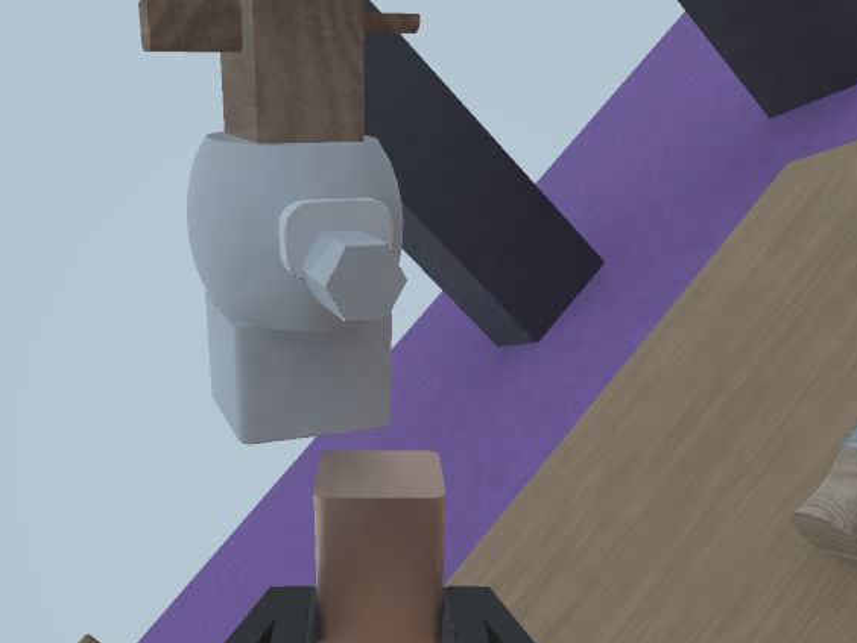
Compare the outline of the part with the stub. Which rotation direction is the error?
Counterclockwise
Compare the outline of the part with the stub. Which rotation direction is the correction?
Clockwise
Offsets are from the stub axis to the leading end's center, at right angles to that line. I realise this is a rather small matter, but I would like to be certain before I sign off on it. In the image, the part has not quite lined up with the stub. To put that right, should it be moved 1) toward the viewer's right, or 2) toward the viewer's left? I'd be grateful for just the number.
1
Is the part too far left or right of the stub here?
left
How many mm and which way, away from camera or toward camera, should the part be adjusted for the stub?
13 mm toward the camera.
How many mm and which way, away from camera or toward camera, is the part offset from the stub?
13 mm away from the camera.
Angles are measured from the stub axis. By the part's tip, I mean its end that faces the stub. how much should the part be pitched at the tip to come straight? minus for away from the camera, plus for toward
+2°
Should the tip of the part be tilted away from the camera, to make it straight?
No
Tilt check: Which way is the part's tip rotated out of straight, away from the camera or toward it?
The tip is rotated 2° away from the camera.
